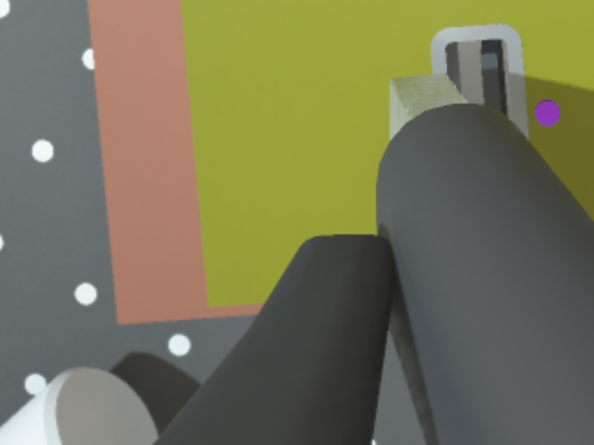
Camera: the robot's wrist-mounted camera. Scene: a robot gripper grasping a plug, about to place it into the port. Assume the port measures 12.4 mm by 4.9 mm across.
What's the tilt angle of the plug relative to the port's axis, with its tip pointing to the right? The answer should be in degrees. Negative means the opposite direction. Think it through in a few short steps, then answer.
Tip at x=419, y=153
30 mm back along its center line: x=532, y=370
If it were straight, that would be at x=361, y=397
The difference has a component of 164.6 px to the right
At about 20.1 px/mm, that's 164.6 / 20.1 = 8.2 mm
Its back end leans asin(8.2 / 30) = 16° that way, so its tip points to the left
Answer: -16
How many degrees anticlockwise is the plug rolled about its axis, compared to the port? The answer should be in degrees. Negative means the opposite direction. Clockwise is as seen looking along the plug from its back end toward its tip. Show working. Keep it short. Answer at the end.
Across its tip, its midline runs from x=389, y=156 to x=448, y=149
Matched to the port, that would run from x=389, y=158 to x=448, y=147
So it's rolled about 4° clockwise
Answer: -4
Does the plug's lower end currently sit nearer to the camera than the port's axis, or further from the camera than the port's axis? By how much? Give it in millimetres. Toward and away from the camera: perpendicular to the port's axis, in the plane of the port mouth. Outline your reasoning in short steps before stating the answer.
Tip at x=419, y=153, port at x=481, y=116
Gap along the axis ≈ 5.0 mm
Pushed straight in, it lands at x=425, y=128
Its miss has a component of 21.0 px further from the camera
Scale that way ≈ 12.3 px/mm
Offset = 21.0 / 12.3 = 1.7 mm
Answer: 1.7 mm further
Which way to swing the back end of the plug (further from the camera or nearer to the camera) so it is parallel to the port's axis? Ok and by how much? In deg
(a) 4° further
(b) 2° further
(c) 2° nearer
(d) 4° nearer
a
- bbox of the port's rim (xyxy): [444, 37, 518, 195]
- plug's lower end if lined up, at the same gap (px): x=479, y=141
